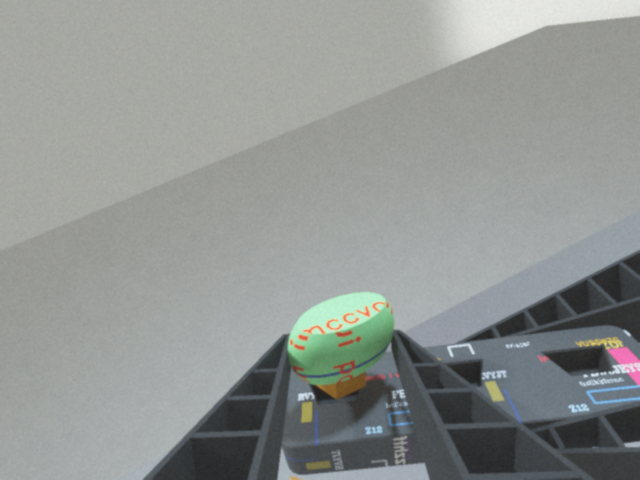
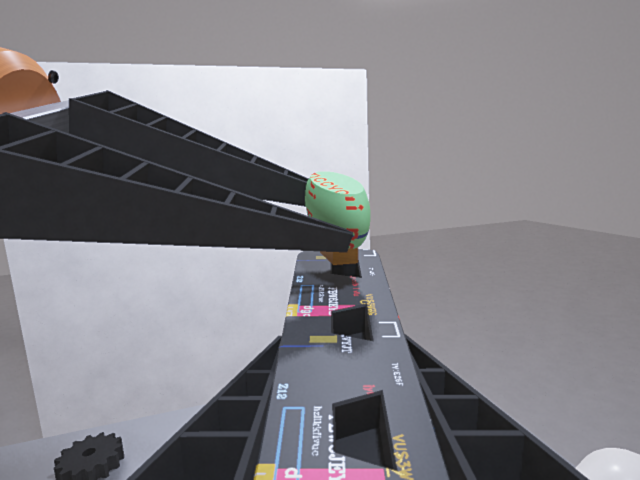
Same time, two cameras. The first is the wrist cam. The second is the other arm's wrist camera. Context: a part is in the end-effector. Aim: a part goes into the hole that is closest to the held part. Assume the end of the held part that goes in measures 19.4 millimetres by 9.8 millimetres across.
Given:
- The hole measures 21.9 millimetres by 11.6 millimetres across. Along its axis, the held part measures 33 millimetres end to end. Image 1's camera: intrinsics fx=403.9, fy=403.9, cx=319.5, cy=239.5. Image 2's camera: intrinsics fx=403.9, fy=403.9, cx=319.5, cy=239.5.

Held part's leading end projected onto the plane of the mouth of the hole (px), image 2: (336, 270)

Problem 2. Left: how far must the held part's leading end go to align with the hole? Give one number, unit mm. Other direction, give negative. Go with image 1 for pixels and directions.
+3

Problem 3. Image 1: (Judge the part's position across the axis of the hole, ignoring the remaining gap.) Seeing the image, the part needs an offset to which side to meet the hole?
The left
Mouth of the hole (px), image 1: (336, 388)
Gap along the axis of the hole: 6 mm
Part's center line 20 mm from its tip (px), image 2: (336, 212)

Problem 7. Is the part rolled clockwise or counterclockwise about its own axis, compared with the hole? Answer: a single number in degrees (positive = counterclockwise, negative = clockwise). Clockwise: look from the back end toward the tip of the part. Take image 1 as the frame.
+27
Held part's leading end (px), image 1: (344, 383)

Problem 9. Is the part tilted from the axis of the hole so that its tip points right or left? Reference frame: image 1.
Left
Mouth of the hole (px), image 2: (345, 266)
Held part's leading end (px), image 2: (336, 256)
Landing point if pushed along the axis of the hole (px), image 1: (346, 395)
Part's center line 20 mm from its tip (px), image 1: (343, 342)
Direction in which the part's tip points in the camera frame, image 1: [0.05, 0.88, 0.47]
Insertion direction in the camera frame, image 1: [0.16, 0.87, 0.47]
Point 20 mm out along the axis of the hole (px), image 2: (345, 222)

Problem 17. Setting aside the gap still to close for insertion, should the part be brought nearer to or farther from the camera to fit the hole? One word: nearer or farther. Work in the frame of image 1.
farther

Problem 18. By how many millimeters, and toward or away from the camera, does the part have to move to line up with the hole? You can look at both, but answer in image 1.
4 mm away from the camera.
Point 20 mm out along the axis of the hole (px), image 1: (328, 349)
